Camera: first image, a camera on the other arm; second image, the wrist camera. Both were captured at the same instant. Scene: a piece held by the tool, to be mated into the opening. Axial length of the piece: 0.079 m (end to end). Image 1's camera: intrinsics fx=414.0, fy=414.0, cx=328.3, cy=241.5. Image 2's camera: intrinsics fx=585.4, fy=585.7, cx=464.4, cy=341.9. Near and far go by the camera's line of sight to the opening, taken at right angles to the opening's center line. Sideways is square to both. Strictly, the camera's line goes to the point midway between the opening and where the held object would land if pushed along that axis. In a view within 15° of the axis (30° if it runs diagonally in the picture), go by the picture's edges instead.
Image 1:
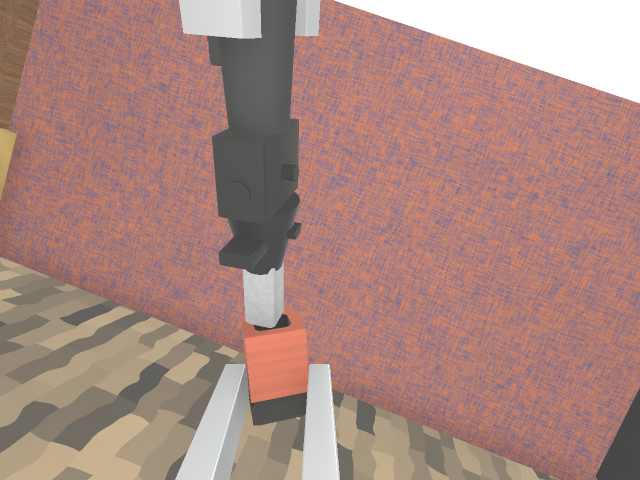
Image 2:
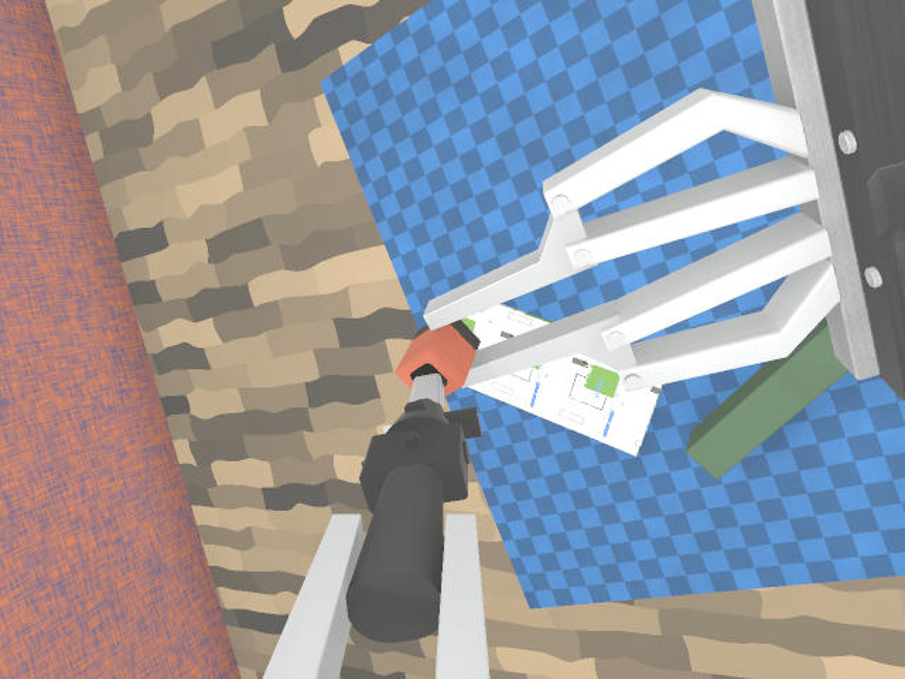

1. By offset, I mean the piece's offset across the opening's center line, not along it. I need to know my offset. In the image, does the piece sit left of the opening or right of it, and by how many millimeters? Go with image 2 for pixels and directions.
Right of it, 1 mm

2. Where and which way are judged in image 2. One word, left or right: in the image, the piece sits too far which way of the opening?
right

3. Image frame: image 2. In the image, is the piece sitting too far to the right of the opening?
Yes

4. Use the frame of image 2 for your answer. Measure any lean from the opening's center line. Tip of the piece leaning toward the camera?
No

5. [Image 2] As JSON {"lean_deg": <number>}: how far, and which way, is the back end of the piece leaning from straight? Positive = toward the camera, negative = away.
{"lean_deg": 16.5}

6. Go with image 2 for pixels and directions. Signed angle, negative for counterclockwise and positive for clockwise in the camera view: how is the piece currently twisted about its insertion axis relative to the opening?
29.8°

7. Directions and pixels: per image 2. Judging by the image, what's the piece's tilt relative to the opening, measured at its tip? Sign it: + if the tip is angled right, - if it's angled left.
-6.8°

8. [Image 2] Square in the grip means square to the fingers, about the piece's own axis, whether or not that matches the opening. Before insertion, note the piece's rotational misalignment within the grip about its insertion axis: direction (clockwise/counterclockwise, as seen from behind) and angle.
Counterclockwise, 10.8°

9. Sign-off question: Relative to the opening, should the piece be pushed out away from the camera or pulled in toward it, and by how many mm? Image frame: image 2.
In toward the camera, 1 mm

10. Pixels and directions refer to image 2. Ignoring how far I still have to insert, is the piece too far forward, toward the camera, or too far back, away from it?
It's too far back.
